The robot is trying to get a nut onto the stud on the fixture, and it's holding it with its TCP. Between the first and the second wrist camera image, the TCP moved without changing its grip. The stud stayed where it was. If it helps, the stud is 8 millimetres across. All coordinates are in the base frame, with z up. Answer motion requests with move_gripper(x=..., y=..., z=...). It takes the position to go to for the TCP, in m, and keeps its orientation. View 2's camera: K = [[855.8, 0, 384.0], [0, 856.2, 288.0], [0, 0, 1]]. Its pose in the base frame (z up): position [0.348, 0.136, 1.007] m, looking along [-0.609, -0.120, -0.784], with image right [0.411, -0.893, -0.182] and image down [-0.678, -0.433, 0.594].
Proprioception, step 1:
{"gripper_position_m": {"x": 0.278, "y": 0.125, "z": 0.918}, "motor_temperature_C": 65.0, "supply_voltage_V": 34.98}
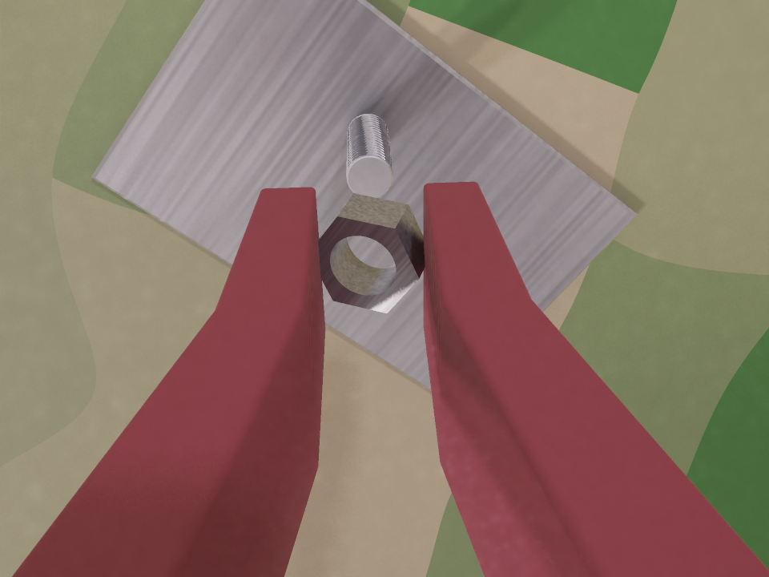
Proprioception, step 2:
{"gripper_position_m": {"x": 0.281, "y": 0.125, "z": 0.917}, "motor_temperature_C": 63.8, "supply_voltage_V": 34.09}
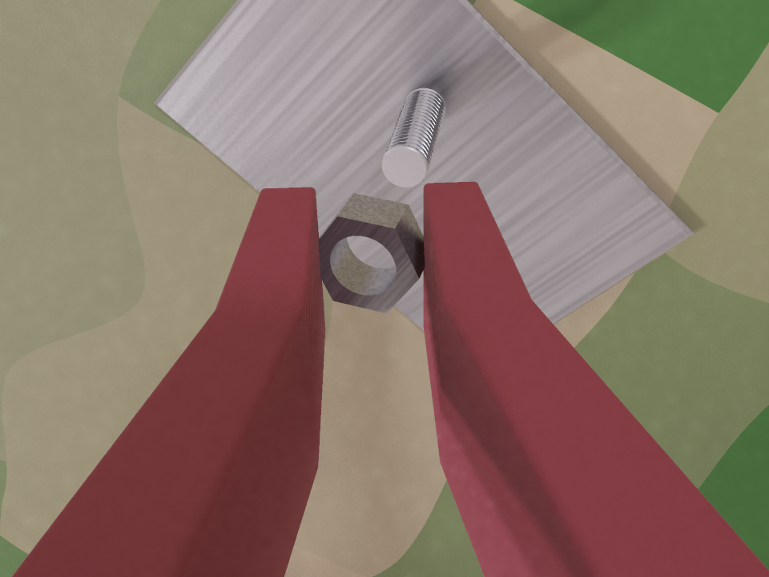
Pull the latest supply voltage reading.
34.09 V
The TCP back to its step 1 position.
move_gripper(x=0.278, y=0.125, z=0.918)
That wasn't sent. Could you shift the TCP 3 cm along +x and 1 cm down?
move_gripper(x=0.311, y=0.125, z=0.907)
